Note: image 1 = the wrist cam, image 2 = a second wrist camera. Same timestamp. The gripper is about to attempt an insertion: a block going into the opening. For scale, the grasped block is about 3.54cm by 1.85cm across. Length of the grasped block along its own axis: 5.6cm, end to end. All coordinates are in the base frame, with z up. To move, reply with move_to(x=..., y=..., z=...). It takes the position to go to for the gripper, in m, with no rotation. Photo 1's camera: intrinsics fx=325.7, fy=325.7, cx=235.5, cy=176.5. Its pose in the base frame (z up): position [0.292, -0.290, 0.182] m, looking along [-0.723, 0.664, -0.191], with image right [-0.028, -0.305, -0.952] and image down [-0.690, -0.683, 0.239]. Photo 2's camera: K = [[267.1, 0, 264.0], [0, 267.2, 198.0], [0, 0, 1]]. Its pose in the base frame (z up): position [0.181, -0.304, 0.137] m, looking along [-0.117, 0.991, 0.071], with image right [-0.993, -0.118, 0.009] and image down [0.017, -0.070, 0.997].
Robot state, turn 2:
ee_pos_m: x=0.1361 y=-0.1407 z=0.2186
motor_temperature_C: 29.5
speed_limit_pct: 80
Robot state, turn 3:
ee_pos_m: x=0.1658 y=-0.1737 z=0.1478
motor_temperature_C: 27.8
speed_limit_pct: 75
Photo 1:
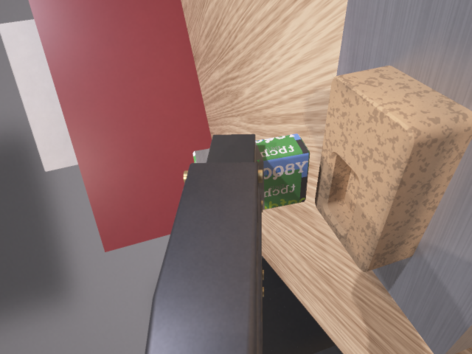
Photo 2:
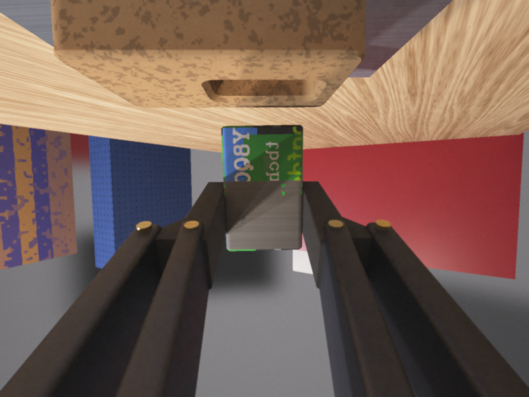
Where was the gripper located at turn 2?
x=0.1361 y=-0.1407 z=0.2186
